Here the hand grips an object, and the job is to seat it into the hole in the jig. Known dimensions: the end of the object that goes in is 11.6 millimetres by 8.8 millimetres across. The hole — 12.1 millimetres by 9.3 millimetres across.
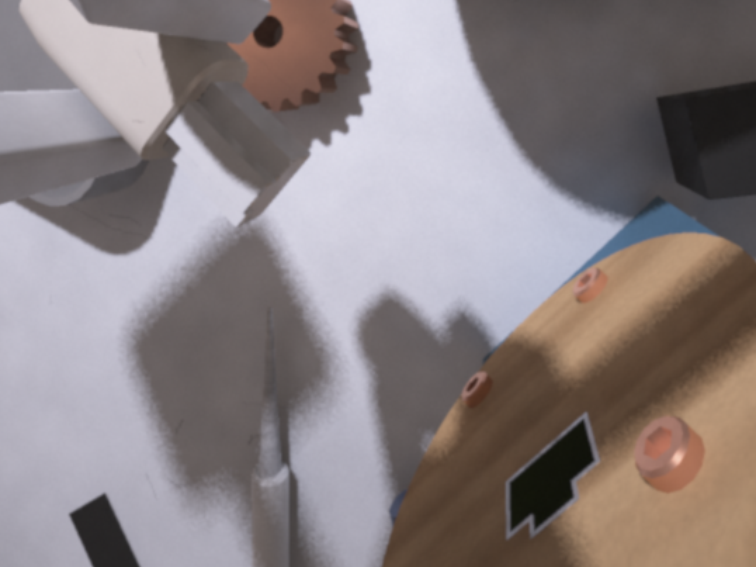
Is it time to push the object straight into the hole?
Not yet. Move the object 0.8 mm right and 0.6 mm toward the camera. Then push it straight in.

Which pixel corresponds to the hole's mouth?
(549, 473)

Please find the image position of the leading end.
(275, 190)

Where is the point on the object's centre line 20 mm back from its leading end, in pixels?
(176, 88)

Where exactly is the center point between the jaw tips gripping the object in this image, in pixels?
(179, 67)

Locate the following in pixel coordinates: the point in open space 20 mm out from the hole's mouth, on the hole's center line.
(413, 328)

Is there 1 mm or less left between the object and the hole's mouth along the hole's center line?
no

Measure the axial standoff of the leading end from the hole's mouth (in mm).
43.4

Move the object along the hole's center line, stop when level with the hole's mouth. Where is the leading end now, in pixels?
(542, 476)

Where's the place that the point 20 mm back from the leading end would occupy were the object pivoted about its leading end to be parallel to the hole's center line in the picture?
(178, 85)
